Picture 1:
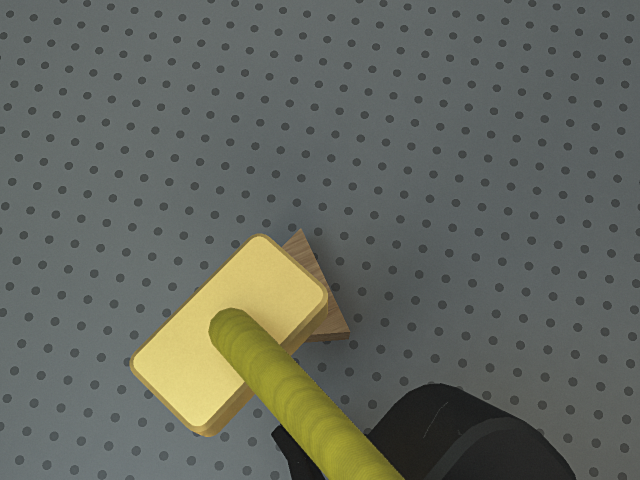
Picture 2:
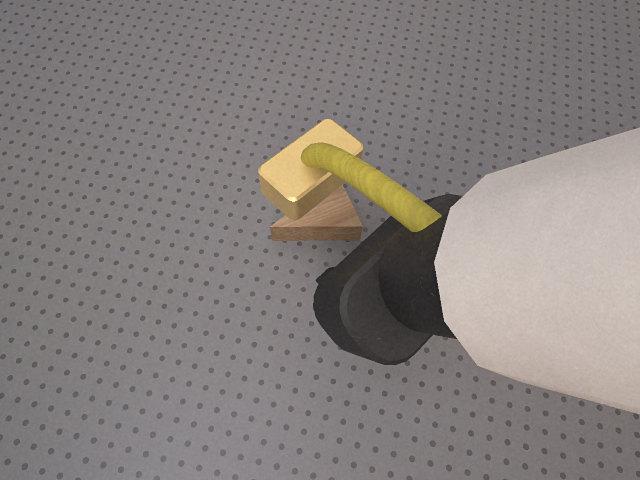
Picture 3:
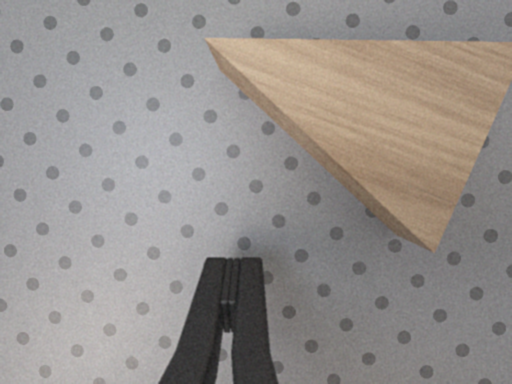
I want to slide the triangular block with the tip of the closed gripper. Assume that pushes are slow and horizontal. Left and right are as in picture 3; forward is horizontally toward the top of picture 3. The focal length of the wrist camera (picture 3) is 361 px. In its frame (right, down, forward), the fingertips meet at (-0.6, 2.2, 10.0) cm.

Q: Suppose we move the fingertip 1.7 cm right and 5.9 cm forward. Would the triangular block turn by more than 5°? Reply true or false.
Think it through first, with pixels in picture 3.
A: The push goes from (234, 272) to (297, 56).
In picture 3, it goes mostly up.
The center of mass is at (371, 120).
The push's line passes left of the center of mass.
Pushing up, left of the center of mass, turns it clockwise.
Answer: true

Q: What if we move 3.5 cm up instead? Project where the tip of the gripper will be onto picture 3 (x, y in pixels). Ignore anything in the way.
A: (215, 323)
